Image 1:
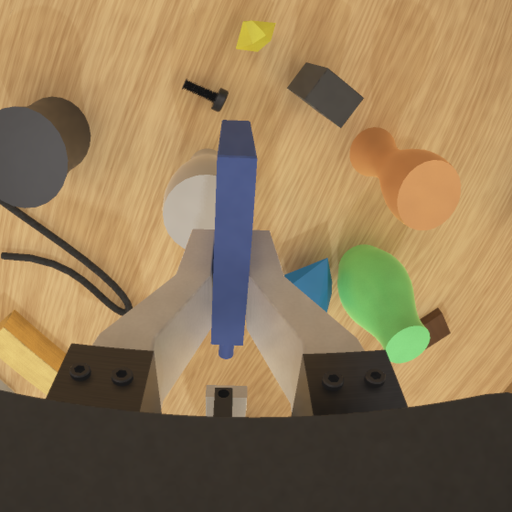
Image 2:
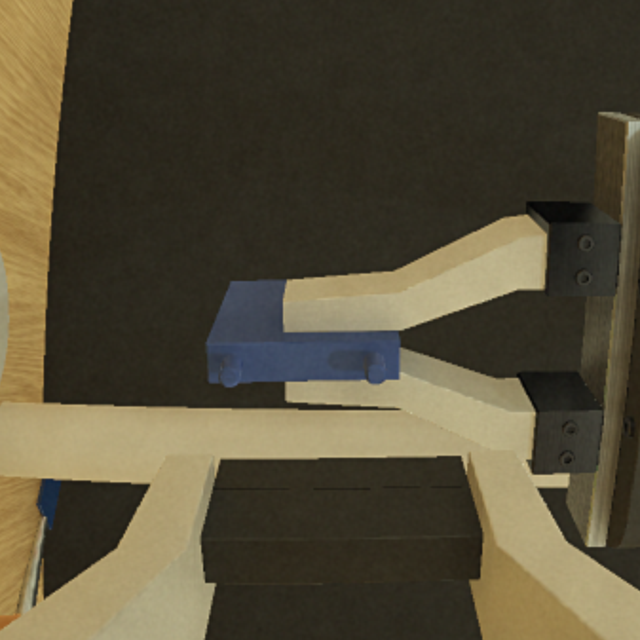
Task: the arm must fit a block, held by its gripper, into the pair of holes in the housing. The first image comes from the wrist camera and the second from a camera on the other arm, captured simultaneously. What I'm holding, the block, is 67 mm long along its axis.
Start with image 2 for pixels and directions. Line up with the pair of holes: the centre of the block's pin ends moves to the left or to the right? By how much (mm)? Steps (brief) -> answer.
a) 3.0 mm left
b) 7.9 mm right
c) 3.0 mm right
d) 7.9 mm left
Tip at (302, 377), pair of holes at (341, 477)
Gap along the axis ≈ 46.0 mm
Pushed straight in, it lands at (292, 481)
Its miss has a component of 48.3 px to the left
Scale that way ≈ 6.1 px/mm
Offset = 48.3 / 6.1 = 7.9 mm
Answer: b

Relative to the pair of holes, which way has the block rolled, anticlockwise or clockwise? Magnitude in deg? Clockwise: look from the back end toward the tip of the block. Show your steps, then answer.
Across its tip, its midline runs from (218, 378) to (386, 375)
Matched to the pair of holes, that would run from (218, 378) to (386, 375)
So it's rolled about 0°
Answer: 0 degrees

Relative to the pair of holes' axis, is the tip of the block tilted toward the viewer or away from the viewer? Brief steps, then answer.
Tip at (302, 377)
30 mm back along its center line: (304, 334)
If it were straight, that would be at (306, 331)
The difference has a component of 3.1 px away from the viewer
At about 3.86 px/mm, that's 3.1 / 3.86 = 0.8 mm
Its back end leans asin(0.8 / 30) = 2° that way, so its tip points toward the viewer
Answer: Toward

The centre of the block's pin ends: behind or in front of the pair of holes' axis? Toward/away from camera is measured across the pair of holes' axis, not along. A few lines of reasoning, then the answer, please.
Image 2: tip at (302, 377), pair of holes at (341, 477)
Image 1: tip at (226, 325), pair of holes at (222, 421)
Let g be the gap along the axis, d the offset away from image 2's camera, and s the offset to the right in image 2
s ≈ -7.9 mm
In image 2 it looks 21.4 mm out along the axis: 0.48 g - 0.88 d - 0.05 s = 21.4
In image 1 it looks 34.0 mm out along the axis: 0.6 g + 0.04 d - 0.8 s = 34.0
Solving: g = 46.1 mm, d = 1.2 mm
Answer: Behind

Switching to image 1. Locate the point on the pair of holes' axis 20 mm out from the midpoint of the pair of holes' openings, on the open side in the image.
(223, 390)

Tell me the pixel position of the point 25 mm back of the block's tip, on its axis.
(230, 264)

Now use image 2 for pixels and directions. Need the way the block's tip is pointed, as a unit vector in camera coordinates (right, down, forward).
[0.02, 0.34, -0.94]

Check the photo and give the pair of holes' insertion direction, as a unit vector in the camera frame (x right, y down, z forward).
[0.01, 0.36, -0.93]

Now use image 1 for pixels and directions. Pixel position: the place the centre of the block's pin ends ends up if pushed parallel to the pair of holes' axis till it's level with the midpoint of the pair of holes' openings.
(224, 407)

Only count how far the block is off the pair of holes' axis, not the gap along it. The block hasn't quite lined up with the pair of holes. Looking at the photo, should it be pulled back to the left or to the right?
It should be pulled back to the left.

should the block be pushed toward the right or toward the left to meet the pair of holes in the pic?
toward the left

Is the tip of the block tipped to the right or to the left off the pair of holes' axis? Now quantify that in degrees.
1 degree left
